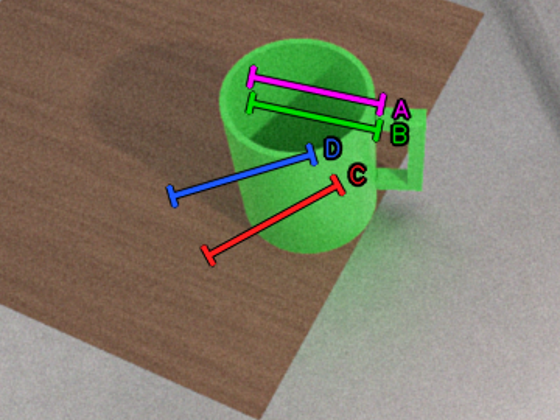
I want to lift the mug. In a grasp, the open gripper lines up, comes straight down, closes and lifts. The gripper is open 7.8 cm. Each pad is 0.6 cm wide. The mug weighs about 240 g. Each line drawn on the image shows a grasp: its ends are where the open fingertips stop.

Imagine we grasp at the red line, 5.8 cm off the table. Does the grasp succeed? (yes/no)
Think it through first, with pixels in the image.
Open fingertips: (208, 255) and (337, 185)
Way in: a finger hits the mug at (336, 145).
Answer: no
